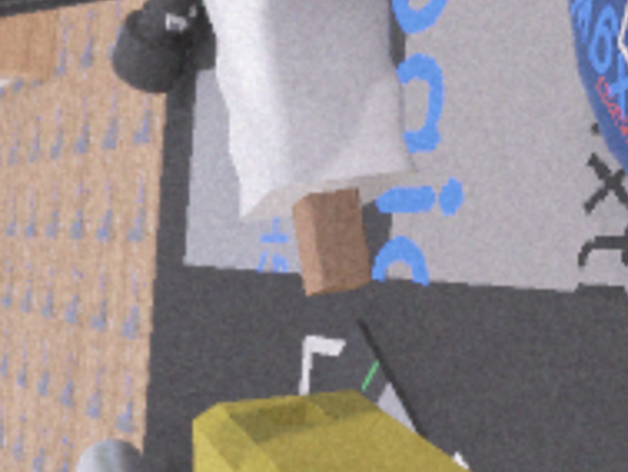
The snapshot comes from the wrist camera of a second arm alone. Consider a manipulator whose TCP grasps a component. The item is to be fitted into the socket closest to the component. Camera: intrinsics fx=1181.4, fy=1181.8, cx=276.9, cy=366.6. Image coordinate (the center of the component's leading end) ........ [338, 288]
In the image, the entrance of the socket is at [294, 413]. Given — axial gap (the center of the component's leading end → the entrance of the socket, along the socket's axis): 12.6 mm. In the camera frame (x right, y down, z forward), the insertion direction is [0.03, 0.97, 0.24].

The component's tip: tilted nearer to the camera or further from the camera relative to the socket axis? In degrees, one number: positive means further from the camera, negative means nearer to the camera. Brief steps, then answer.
If it were straight, the component would be seen about 80° from end-on
It's seen about 94° from end-on
Its back end leans 94 - 80 = 14° further from the camera, so its tip points nearer to the camera
Answer: -14

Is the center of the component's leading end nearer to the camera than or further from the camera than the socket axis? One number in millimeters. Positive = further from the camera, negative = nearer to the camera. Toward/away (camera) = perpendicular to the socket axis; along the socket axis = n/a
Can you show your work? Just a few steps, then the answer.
Tip at [338, 288], socket at [294, 413]
Gap along the axis ≈ 12.6 mm
Pushed straight in, it lands at [340, 414]
Its miss has a component of 1.6 px nearer to the camera
Scale that way ≈ 2.81 px/mm
Offset = 1.6 / 2.81 = 0.6 mm
Answer: -0.6

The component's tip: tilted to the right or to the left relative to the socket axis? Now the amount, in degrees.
right, 8 degrees

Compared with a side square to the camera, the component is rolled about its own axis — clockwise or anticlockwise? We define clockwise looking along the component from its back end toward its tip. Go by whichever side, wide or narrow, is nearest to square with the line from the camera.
anticlockwise
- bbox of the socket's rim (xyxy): [257, 401, 333, 426]
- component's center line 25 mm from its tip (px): [297, 34]
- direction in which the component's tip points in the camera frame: [0.16, 0.99, -0.01]
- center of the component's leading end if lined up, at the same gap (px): [292, 288]
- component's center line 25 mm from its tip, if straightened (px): [335, 19]
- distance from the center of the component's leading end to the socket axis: 4.6 mm
